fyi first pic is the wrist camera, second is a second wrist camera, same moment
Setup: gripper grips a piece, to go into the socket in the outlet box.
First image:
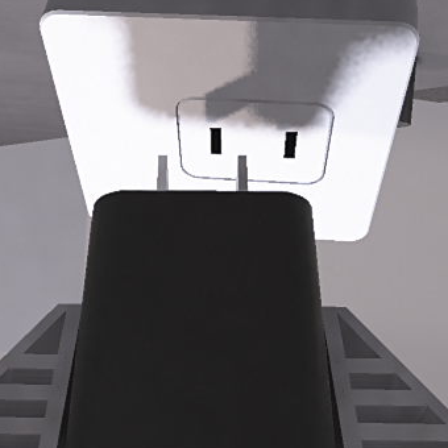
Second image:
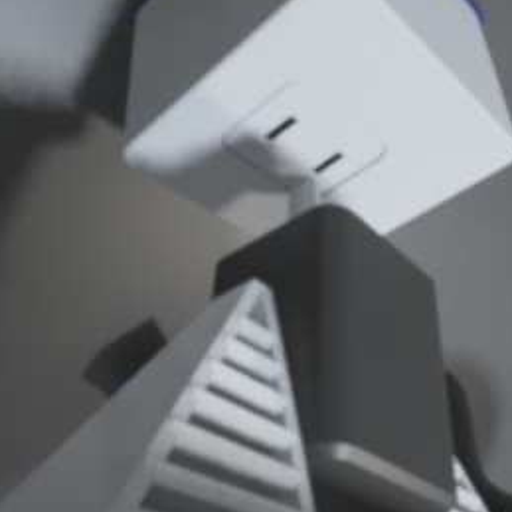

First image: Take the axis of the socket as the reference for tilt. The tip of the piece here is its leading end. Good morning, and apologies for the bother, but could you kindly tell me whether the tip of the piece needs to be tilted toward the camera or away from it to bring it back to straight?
Toward
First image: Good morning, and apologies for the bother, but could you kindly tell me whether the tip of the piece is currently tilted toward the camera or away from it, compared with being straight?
Away
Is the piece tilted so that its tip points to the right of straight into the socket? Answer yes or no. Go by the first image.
no
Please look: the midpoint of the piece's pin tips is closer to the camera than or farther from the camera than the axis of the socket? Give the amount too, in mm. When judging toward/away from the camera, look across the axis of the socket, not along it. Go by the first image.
closer, 1.8 mm
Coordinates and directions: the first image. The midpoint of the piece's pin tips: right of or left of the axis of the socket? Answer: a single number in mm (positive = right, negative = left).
-8.0
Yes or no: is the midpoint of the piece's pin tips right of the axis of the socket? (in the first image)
no
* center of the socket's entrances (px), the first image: [252, 143]
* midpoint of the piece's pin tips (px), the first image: [202, 166]
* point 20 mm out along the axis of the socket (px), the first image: [244, 239]
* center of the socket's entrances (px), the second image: [305, 146]
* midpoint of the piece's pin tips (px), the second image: [326, 204]
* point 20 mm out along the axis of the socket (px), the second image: [313, 234]
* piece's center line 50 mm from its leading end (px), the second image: [325, 466]
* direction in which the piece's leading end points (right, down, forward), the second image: [0.03, -0.82, 0.57]
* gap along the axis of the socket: 7.7 mm
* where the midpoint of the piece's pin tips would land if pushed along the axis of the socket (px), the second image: [323, 173]
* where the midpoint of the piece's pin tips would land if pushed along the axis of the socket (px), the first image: [207, 131]
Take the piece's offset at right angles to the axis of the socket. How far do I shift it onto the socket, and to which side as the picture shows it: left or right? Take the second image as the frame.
2.8 mm to the left
